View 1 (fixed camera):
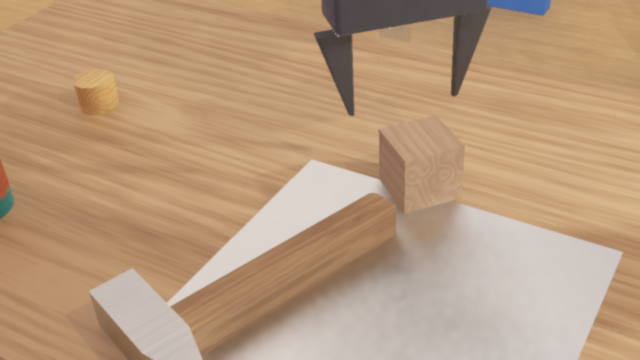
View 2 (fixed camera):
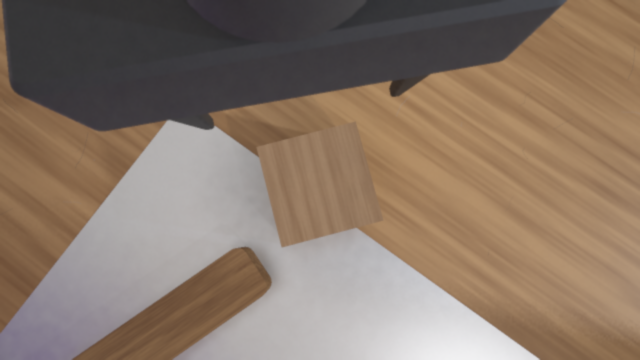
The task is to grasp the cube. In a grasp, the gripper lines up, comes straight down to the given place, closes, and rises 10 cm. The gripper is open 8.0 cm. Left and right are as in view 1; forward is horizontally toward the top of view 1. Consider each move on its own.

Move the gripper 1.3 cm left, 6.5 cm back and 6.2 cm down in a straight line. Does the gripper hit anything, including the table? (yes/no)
yes

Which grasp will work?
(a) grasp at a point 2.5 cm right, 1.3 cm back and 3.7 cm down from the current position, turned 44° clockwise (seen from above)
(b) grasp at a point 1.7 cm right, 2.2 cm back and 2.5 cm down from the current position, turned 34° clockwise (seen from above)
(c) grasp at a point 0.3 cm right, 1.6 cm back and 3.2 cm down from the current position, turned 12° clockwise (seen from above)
(c)

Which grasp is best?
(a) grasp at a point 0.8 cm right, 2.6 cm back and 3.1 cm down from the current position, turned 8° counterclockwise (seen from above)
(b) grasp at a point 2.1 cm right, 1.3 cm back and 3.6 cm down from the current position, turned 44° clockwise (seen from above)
(a)

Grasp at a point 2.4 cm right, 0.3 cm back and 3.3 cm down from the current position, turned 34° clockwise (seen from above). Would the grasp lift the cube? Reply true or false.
false

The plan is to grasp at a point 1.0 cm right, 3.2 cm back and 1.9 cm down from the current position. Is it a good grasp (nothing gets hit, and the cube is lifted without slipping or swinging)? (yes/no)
yes

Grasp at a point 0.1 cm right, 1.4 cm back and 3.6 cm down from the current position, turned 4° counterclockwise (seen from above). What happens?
It's held firmly, and lifts cleanly.

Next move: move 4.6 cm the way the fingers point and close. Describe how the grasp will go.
The fingers miss it, and close on air.

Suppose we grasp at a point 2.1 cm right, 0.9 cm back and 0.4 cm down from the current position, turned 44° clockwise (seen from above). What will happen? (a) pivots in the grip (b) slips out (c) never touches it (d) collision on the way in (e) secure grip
c

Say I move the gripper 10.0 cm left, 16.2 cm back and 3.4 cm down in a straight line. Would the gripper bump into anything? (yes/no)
yes
